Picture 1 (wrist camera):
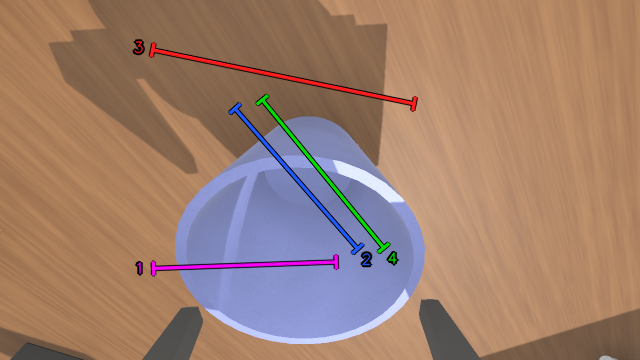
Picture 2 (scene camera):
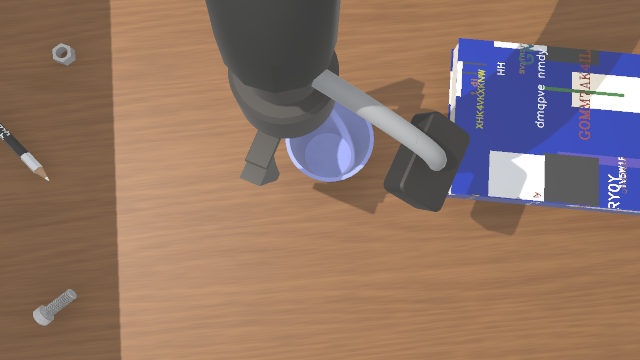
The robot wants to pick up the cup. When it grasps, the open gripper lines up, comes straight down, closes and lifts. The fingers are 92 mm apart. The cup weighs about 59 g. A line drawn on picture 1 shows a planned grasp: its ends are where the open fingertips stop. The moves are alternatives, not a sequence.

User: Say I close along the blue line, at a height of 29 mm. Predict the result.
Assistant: It's held firmly, and lifts cleanly.

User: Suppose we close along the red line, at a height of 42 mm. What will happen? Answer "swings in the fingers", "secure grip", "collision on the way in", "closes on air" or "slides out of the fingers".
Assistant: closes on air

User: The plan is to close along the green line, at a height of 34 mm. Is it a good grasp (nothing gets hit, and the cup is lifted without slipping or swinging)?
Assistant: Yes.
